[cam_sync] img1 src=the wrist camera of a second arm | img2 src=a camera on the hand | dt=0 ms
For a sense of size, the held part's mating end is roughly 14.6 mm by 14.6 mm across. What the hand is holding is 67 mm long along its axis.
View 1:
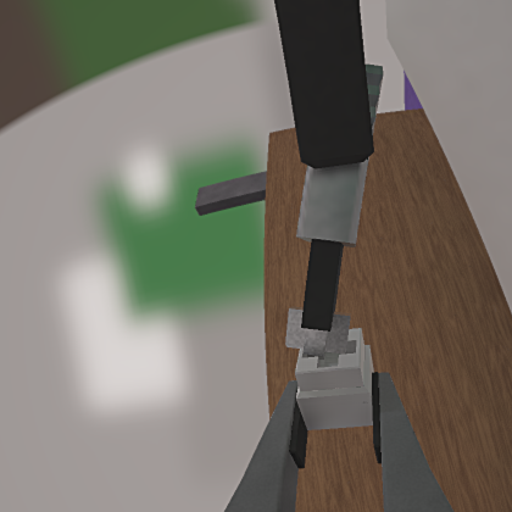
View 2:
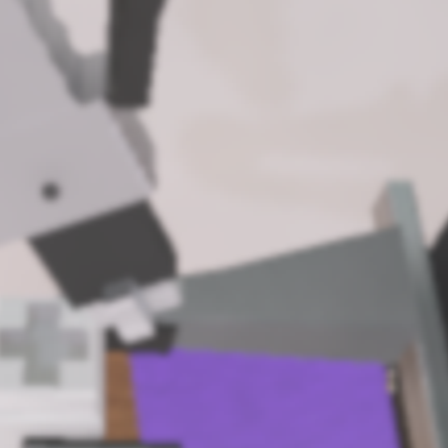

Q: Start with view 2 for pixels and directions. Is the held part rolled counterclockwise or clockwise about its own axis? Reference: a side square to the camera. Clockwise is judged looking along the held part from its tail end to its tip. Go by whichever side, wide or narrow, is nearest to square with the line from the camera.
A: clockwise
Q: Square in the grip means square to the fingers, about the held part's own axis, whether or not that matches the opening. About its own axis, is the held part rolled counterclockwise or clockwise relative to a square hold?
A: clockwise
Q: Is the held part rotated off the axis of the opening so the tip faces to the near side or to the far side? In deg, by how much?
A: 14 degrees to the near side
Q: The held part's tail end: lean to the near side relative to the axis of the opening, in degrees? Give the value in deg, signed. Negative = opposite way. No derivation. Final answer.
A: -14
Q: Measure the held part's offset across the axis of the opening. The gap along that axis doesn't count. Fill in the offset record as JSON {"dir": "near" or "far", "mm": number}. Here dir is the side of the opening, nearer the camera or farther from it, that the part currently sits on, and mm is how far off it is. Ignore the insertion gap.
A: {"dir": "far", "mm": 1.3}
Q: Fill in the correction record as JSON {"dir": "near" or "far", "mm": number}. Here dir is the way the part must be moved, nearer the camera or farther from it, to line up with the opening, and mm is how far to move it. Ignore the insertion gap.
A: {"dir": "near", "mm": 1.3}
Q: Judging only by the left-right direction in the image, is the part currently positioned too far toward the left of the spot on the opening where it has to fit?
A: No
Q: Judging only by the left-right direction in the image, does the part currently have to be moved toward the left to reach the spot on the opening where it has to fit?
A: Yes
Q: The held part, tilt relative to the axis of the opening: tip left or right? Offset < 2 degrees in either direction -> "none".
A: right
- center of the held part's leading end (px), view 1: [316, 348]
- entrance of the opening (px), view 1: [329, 348]
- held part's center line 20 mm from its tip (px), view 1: [326, 265]
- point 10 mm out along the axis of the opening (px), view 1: [322, 320]
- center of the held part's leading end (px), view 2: [140, 306]
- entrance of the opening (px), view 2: [42, 343]
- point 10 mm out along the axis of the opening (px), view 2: [42, 314]
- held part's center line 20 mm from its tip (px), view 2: [88, 220]
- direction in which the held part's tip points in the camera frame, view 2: [0.42, 0.72, 0.55]
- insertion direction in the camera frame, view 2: [-0.02, 0.60, 0.80]
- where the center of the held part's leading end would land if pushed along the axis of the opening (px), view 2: [135, 343]
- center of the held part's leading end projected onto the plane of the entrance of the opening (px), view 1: [326, 386]
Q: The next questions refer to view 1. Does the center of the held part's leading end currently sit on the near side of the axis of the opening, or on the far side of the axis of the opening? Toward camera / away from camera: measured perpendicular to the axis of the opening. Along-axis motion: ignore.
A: near side
